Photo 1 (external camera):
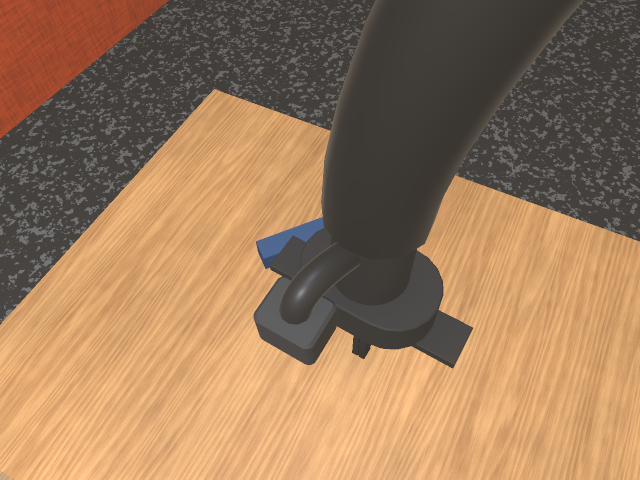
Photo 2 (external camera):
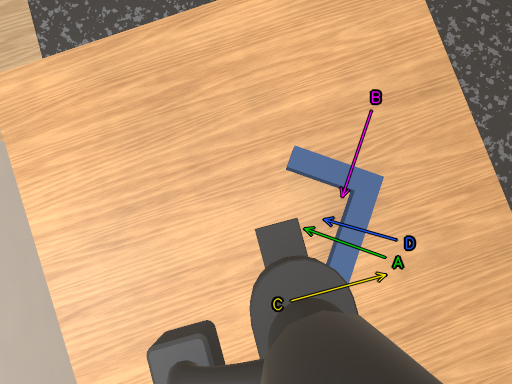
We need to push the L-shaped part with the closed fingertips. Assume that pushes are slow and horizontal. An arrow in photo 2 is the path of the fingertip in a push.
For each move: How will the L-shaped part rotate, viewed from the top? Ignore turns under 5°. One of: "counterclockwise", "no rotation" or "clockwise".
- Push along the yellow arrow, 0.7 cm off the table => counterclockwise
